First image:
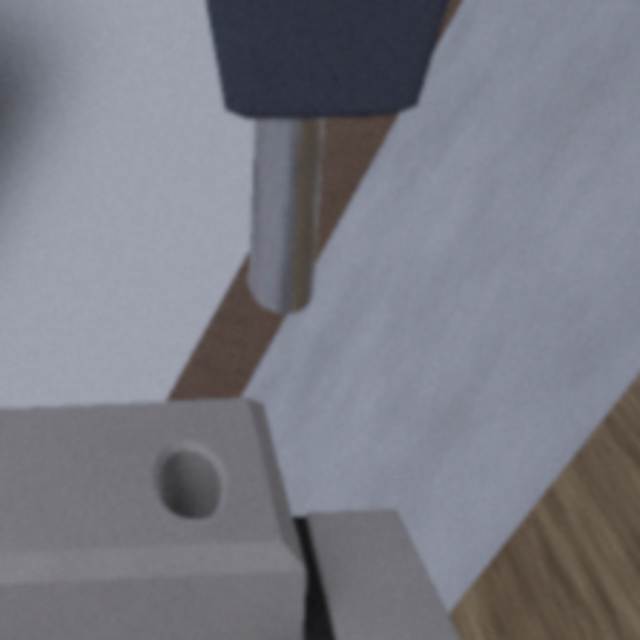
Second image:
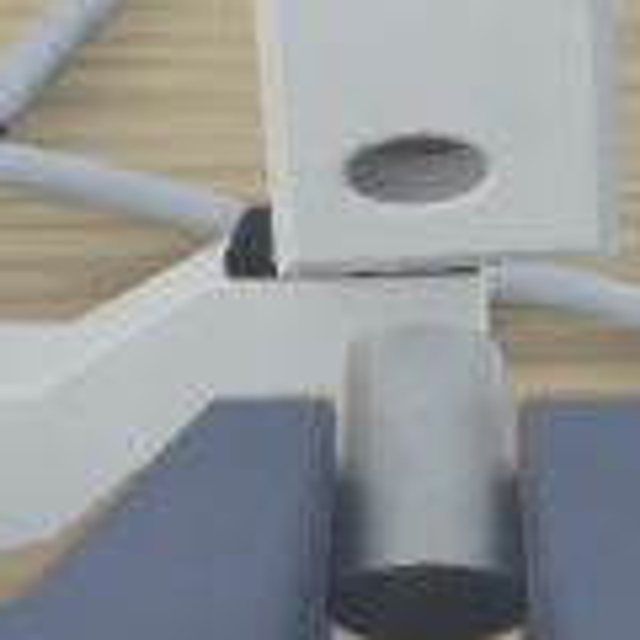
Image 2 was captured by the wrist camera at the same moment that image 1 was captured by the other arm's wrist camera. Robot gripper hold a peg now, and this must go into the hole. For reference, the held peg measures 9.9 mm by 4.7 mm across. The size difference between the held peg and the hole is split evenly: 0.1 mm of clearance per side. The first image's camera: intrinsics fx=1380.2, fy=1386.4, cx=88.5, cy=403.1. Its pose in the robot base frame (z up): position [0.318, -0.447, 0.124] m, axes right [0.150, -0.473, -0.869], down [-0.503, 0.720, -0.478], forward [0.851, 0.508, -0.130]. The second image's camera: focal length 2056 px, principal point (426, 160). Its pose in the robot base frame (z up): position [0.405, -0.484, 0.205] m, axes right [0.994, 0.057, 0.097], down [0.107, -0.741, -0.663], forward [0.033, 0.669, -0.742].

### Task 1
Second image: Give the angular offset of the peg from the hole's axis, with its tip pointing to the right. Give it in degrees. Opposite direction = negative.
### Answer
-1
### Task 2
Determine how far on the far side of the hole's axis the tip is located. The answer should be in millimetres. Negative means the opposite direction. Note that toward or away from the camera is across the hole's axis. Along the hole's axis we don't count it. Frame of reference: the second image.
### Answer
+7
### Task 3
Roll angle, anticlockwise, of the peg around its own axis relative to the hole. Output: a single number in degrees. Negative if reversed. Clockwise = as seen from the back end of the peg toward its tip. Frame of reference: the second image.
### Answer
-3
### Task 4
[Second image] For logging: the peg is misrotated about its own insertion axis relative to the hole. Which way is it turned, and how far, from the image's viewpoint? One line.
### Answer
clockwise 3 degrees
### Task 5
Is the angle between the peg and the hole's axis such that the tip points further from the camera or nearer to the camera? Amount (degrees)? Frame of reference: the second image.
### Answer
Nearer, 1°
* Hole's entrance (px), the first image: (190, 478)
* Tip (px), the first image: (280, 284)
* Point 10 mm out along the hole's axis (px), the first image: (190, 367)
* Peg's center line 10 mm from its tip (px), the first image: (287, 152)
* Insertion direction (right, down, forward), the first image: [0.04, 0.86, 0.50]
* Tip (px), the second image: (422, 356)
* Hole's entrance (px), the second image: (417, 173)
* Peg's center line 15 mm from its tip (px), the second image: (425, 466)
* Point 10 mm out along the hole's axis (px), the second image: (416, 220)
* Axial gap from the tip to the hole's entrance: 17 mm
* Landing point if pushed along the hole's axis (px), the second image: (423, 264)
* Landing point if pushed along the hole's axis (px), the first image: (274, 475)
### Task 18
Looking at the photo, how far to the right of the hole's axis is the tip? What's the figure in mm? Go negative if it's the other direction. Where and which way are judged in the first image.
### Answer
+7
